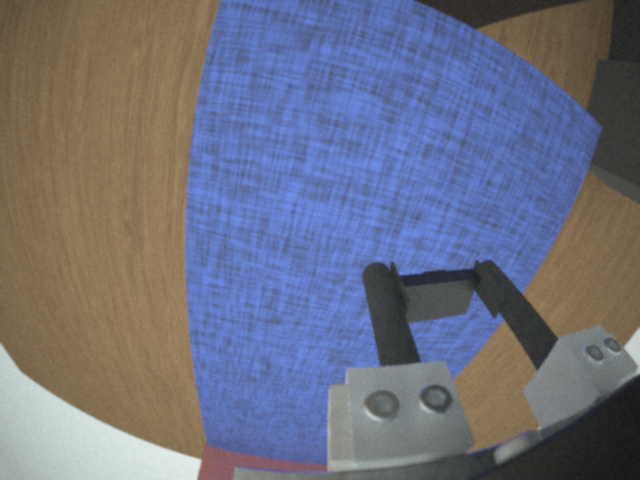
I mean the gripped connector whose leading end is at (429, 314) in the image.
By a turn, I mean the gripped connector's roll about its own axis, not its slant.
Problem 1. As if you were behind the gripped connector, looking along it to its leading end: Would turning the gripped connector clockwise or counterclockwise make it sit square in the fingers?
clockwise
